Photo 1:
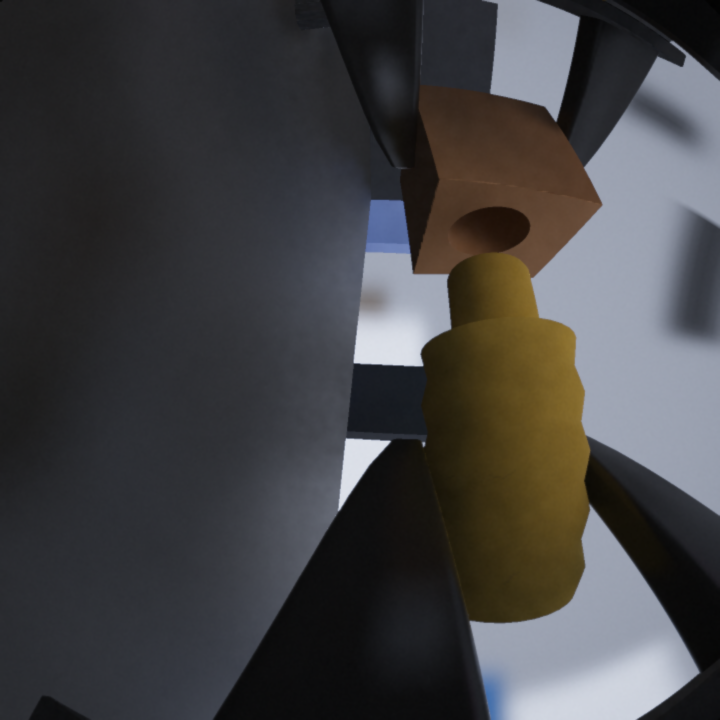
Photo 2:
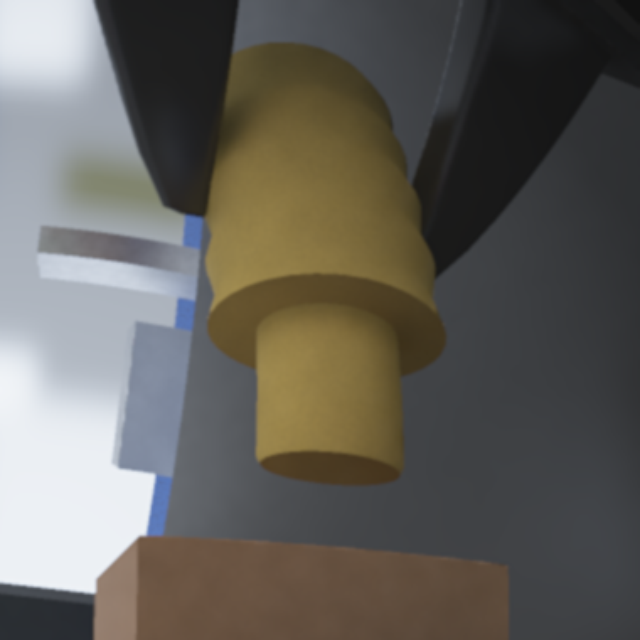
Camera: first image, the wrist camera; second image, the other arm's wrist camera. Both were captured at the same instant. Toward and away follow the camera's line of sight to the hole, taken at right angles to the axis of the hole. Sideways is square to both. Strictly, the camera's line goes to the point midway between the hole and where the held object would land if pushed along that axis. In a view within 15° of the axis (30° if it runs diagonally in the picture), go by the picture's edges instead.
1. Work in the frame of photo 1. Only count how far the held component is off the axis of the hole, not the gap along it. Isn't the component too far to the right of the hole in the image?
No
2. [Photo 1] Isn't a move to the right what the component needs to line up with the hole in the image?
Yes
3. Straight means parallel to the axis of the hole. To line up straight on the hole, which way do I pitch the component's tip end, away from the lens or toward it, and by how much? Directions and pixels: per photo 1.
Toward the lens, 7.1°
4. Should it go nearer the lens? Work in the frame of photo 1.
No
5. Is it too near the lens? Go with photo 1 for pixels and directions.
Yes
